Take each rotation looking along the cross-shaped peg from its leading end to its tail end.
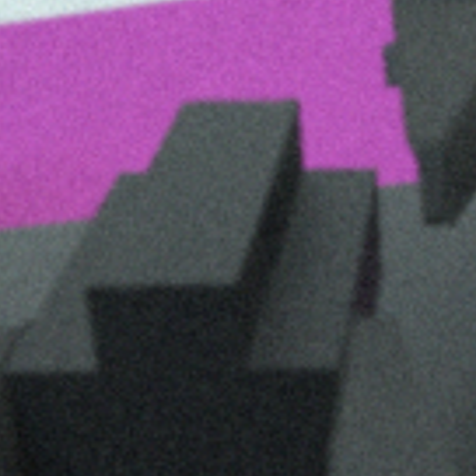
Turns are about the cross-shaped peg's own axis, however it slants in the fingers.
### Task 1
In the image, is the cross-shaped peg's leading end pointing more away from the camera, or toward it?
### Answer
away
